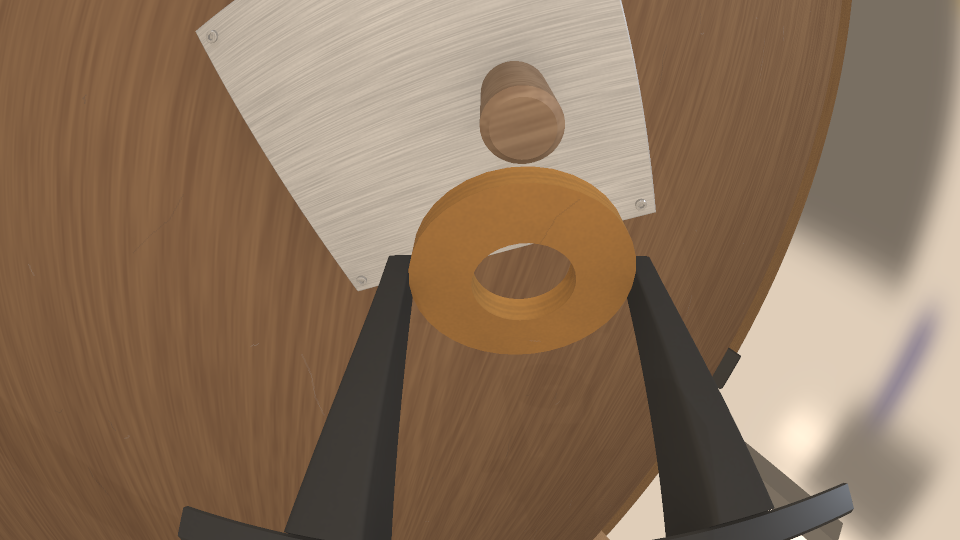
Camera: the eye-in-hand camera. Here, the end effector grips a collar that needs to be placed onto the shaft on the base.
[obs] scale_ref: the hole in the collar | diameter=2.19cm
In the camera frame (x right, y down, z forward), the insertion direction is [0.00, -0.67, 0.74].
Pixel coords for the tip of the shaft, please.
(523, 129)

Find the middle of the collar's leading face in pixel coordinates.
(521, 264)

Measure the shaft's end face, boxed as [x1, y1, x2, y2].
[489, 97, 557, 159]

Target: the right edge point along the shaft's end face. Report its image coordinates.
(557, 124)

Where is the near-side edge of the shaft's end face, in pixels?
(518, 97)

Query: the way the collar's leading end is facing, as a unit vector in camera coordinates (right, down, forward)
[-0.01, -0.67, 0.74]

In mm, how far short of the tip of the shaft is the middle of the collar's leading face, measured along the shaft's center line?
13.1 mm

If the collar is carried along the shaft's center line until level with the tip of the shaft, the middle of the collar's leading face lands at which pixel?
(518, 229)

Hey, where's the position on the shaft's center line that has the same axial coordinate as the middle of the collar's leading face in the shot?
(529, 154)

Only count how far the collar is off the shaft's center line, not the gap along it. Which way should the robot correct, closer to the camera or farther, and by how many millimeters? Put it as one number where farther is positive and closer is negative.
-25.8 mm

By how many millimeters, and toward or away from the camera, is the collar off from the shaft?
25.8 mm away from the camera.

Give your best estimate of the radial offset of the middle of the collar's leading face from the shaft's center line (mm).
26.2
